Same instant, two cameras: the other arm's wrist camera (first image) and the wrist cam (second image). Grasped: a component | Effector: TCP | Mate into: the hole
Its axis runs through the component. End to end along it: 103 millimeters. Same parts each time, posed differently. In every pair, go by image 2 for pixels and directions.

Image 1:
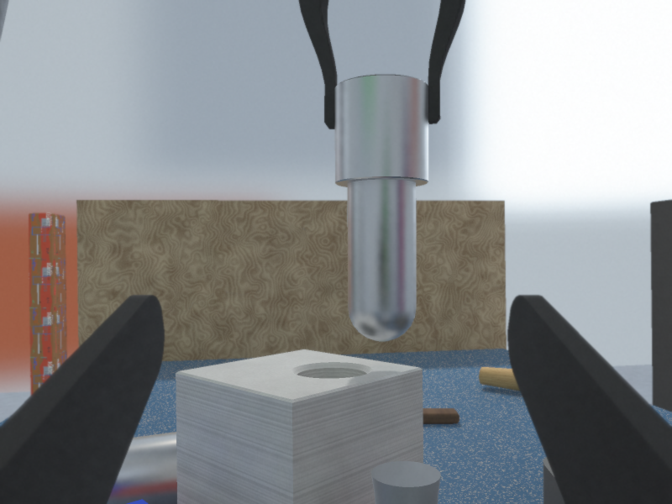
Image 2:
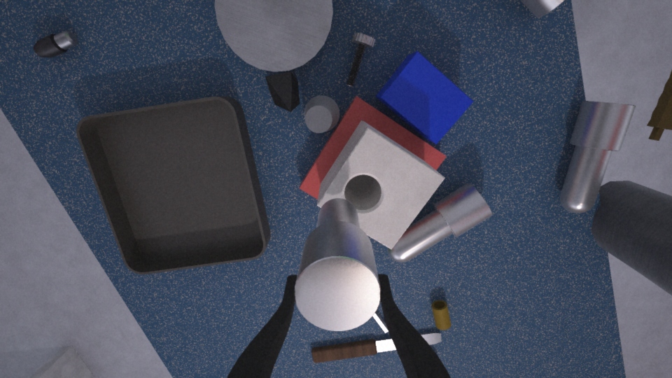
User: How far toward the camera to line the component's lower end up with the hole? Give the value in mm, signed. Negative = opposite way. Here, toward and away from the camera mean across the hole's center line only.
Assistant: +7.6

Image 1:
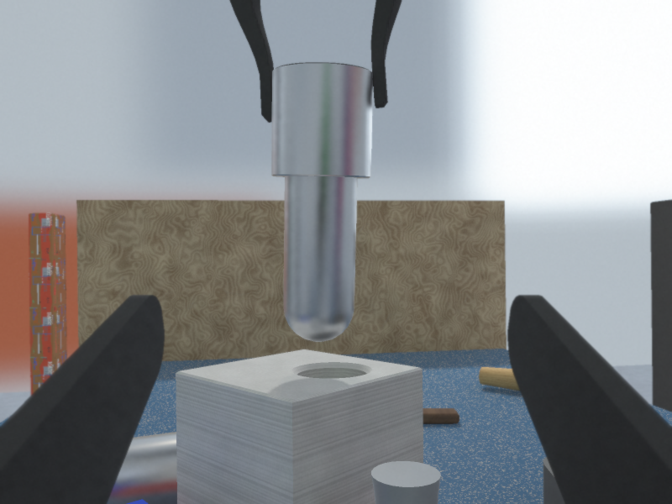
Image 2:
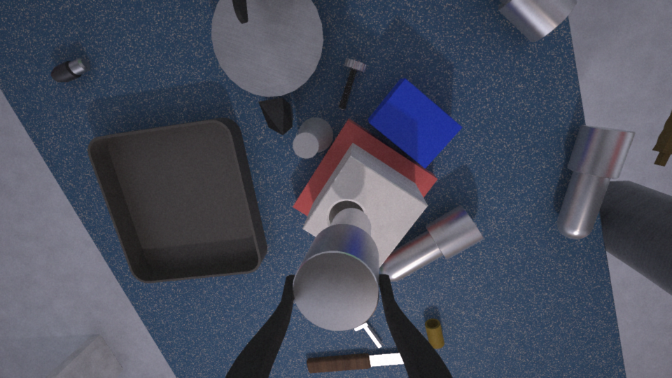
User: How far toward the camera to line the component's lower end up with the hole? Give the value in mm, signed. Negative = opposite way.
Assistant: -2.5

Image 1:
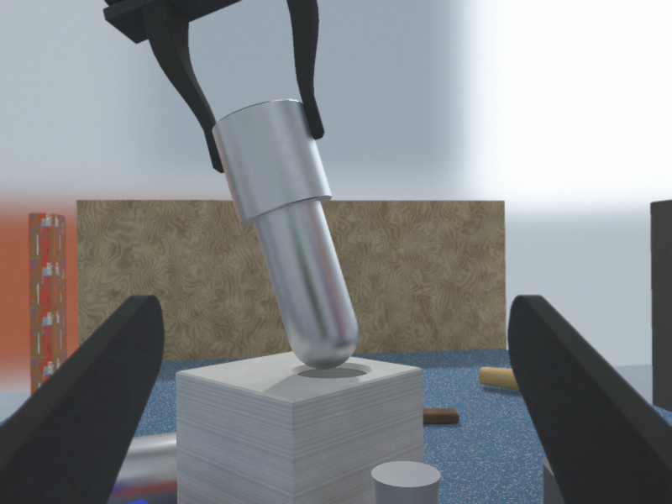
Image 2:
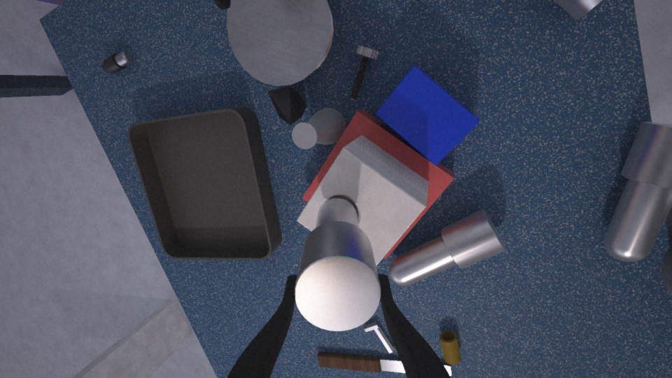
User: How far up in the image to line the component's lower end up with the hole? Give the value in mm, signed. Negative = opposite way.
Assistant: -2.4

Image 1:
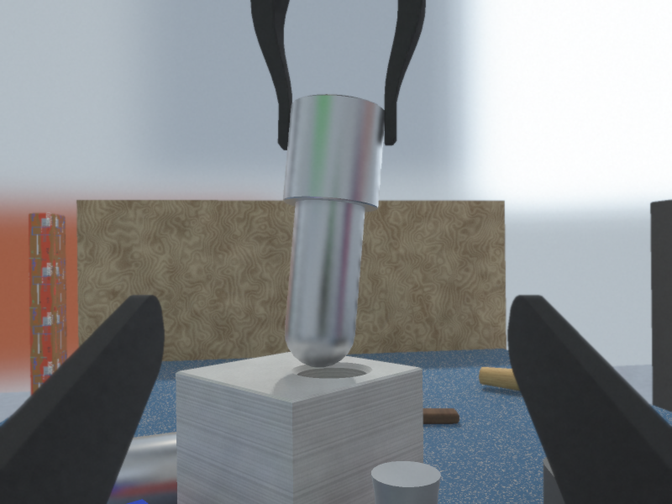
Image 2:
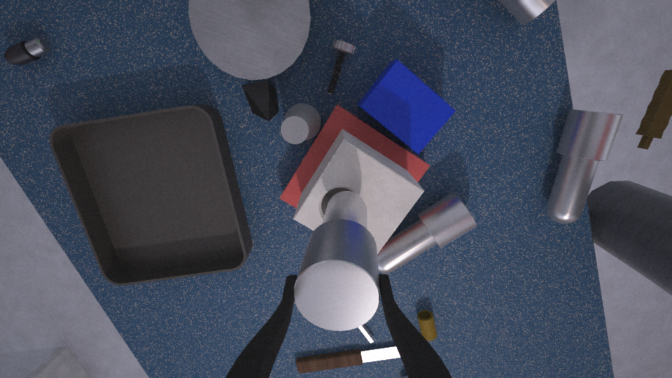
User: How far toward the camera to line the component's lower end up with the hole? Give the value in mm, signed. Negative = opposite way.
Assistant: -3.0

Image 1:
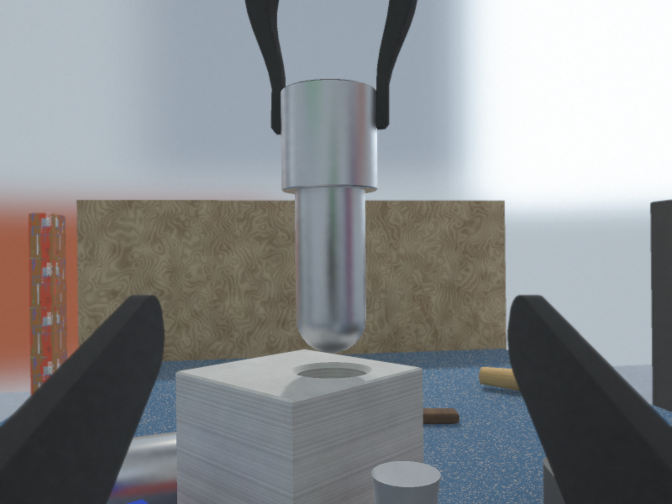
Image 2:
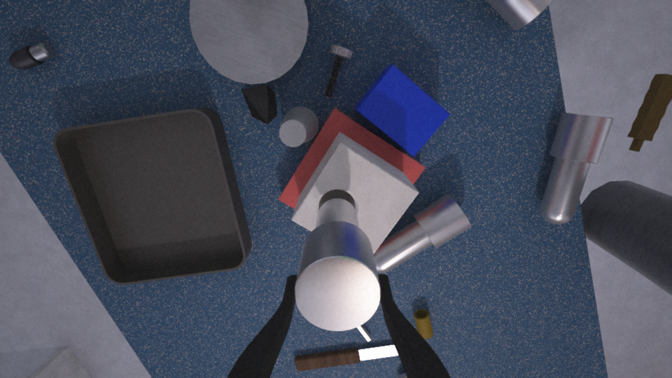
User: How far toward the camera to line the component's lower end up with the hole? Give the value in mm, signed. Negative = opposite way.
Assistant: 0.0

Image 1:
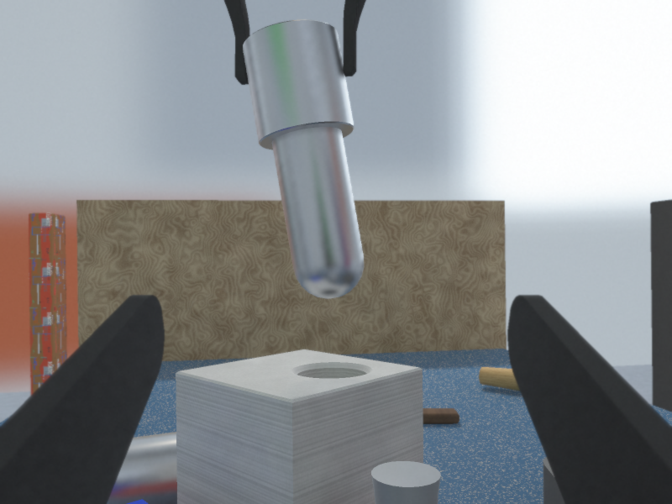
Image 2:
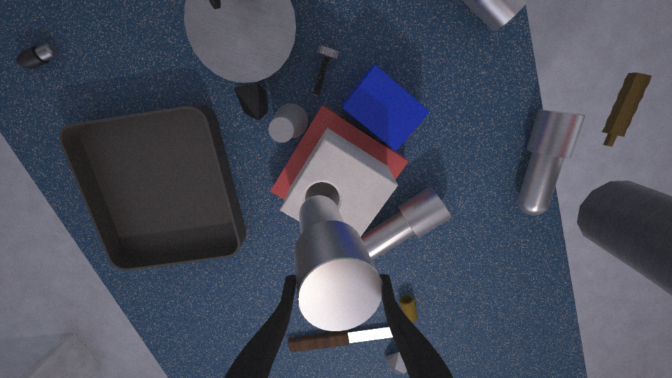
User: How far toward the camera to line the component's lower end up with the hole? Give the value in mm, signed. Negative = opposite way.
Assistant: -3.5
